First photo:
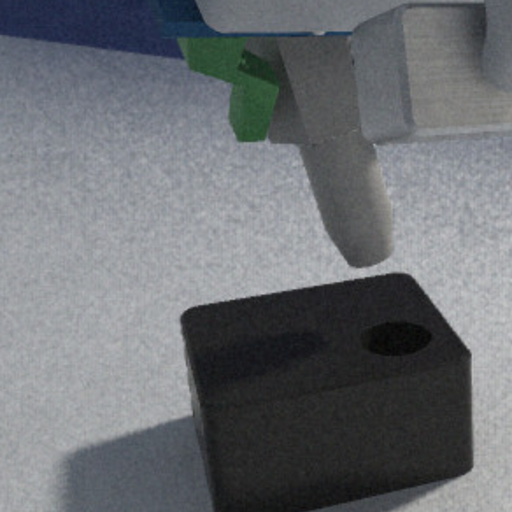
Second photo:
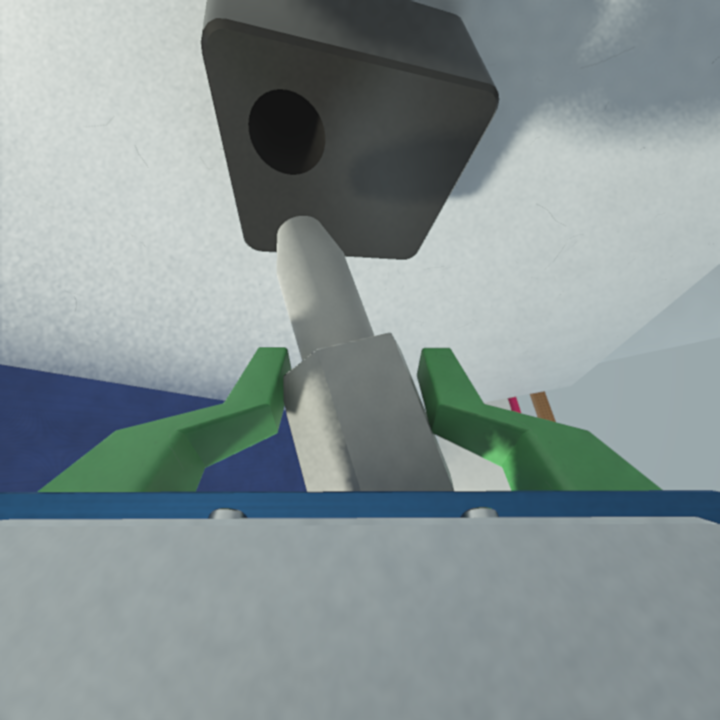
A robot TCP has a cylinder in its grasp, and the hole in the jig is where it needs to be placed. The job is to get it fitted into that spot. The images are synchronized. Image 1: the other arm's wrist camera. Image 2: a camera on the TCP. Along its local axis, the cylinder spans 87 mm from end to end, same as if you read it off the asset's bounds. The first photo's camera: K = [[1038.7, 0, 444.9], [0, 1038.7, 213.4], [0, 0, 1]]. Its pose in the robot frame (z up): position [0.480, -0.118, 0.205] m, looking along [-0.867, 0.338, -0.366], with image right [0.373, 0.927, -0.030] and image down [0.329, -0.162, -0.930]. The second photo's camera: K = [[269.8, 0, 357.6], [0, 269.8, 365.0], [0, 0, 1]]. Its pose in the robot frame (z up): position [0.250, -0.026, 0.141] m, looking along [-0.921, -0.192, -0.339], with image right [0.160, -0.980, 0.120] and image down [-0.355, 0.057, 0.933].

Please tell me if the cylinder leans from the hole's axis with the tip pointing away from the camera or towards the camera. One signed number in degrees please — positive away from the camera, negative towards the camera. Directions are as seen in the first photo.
1
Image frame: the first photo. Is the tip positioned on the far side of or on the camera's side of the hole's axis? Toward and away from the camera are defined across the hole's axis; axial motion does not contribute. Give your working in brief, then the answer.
The first photo: tip at x=370, y=256, hole at x=395, y=338
The second photo: tip at x=300, y=235, hole at x=288, y=137
Let g be the gap along the axis, d the offset away from the first photo's camera, and s the offset to the right in the first photo
s ≈ -6.7 mm
In the first photo it looks 27.5 mm out along the axis: 0.88 g + 0.47 d + 0.01 s = 27.5
In the second photo it looks 25.3 mm out along the axis: 0.5 g + 0.83 d - 0.24 s = 25.3
Solving: g = 23.7 mm, d = 14.3 mm
Answer: far side
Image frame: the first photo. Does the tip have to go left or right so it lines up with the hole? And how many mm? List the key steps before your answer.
Tip at x=370, y=256, hole at x=395, y=338
Gap along the axis ≈ 23.6 mm
Pushed straight in, it lands at x=374, y=319
Its miss has a component of 20.3 px left
Scale that way ≈ 3.01 px/mm
Offset = 20.3 / 3.01 = 6.7 mm
Answer: right, 6.7 mm
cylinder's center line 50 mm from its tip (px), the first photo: x=326, y=116
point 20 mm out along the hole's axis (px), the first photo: x=392, y=283
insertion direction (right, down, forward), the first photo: [0.03, 0.93, 0.37]
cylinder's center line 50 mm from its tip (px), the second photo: x=346, y=370
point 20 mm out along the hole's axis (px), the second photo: x=290, y=182
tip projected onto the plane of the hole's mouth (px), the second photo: x=297, y=186
